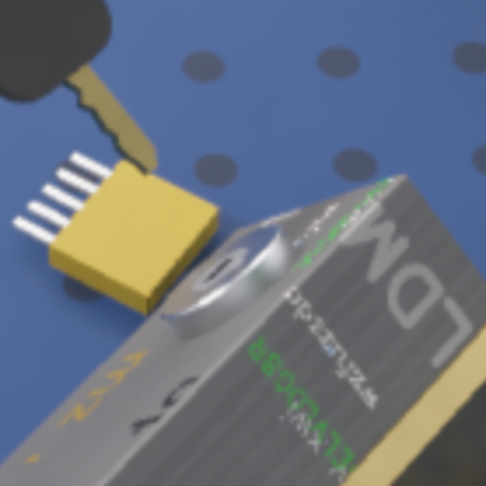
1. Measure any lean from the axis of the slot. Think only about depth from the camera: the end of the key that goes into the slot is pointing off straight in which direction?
Toward the camera
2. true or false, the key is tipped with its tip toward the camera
true
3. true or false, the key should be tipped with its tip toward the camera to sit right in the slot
false
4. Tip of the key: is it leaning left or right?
Right.
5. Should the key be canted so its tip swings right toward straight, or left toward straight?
Left
